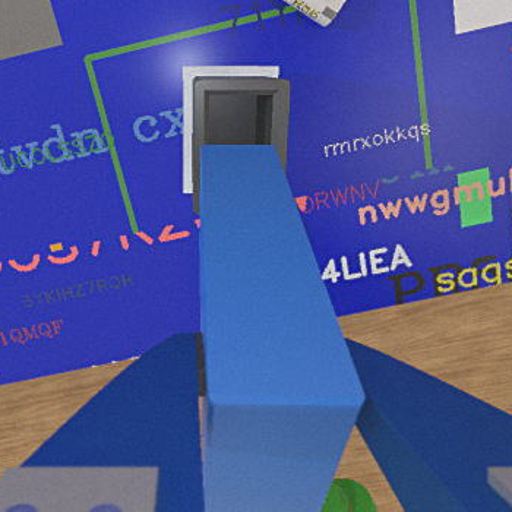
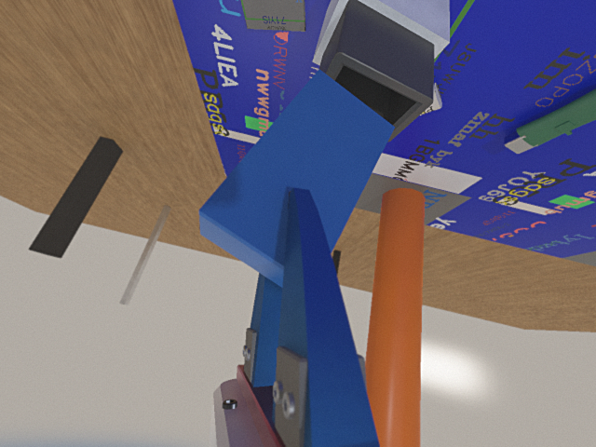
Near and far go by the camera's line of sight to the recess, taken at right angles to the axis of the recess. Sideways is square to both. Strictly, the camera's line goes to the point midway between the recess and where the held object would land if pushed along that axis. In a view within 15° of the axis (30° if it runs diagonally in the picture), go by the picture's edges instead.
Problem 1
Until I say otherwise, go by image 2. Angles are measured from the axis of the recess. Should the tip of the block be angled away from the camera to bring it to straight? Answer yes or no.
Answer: no
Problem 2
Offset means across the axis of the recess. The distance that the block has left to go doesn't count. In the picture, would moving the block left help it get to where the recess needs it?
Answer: No
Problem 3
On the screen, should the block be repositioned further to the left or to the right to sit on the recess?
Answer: It should be repositioned further to the right.
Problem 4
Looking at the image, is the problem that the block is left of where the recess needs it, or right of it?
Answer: It's left of it.
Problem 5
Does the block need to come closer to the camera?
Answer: No.
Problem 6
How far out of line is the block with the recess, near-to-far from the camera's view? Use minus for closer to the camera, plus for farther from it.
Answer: -8.8 mm
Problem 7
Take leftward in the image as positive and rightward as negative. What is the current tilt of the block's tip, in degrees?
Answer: -15.4°
